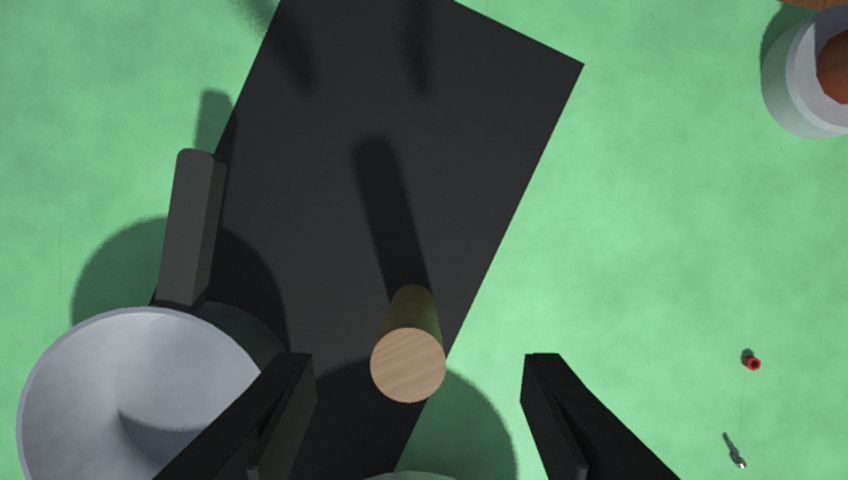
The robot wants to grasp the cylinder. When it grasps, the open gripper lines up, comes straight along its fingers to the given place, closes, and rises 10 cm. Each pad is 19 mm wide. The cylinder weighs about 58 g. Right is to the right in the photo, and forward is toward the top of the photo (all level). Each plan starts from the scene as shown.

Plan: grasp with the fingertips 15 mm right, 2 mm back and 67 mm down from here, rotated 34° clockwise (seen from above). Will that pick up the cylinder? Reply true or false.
true

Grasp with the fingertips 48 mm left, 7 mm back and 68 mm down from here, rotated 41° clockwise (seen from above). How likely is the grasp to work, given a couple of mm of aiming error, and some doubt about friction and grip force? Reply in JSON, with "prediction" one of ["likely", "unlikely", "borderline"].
{"prediction": "unlikely"}

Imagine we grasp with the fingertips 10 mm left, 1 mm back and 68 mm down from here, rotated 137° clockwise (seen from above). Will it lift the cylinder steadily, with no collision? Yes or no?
Yes

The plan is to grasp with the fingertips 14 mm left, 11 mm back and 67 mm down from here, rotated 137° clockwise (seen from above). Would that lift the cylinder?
Yes

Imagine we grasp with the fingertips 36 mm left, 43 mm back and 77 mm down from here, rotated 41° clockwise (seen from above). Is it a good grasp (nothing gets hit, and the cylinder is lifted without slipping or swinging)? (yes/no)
no

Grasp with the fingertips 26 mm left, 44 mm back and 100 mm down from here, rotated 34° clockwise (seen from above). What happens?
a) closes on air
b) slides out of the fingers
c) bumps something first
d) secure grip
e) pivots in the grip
a

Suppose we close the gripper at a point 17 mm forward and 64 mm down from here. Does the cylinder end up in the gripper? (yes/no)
no

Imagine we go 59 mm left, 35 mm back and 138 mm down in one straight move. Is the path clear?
No

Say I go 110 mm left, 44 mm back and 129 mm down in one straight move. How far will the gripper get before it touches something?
About 51 mm
